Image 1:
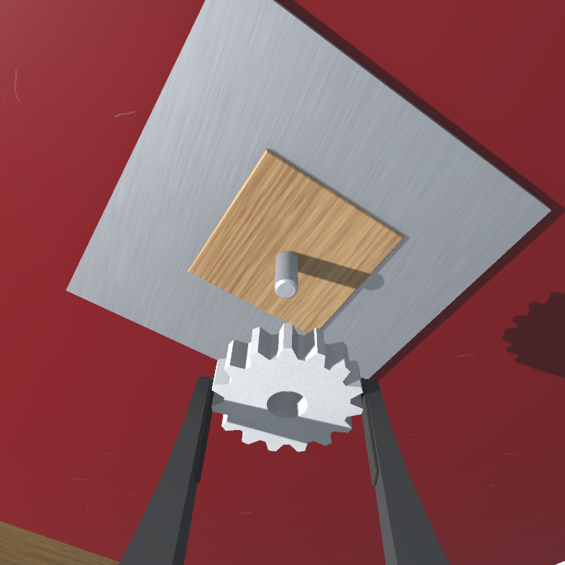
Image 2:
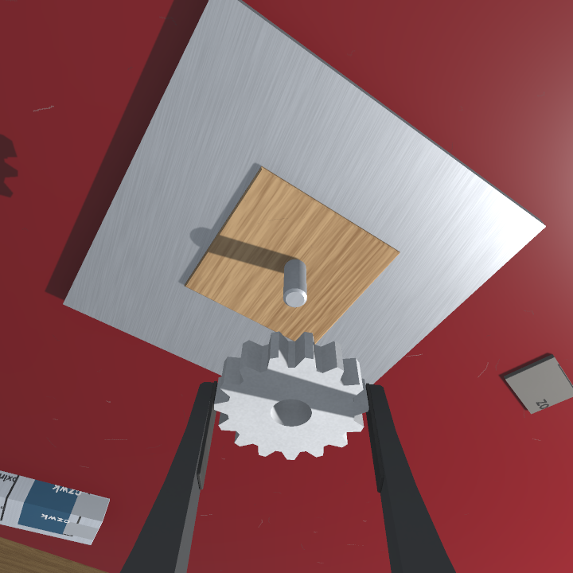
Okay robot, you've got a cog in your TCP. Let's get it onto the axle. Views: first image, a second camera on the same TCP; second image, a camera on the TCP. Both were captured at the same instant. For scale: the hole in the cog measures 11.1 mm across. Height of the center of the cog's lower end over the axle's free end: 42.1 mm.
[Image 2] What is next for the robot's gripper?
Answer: It's lined up and straight, so push it straight on.
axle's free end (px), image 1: (286, 290)
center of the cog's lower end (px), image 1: (287, 378)
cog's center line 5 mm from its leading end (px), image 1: (287, 391)
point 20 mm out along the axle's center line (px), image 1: (285, 326)
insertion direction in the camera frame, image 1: [0.01, -0.58, 0.82]
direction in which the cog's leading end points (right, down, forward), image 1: [0.02, -0.58, 0.82]
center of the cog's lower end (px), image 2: (291, 386)
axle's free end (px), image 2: (295, 299)
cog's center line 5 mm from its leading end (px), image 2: (291, 399)
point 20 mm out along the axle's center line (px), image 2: (294, 336)
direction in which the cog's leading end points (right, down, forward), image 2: [0.01, -0.59, 0.81]
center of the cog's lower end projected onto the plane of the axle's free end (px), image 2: (292, 297)
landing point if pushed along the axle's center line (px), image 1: (288, 292)
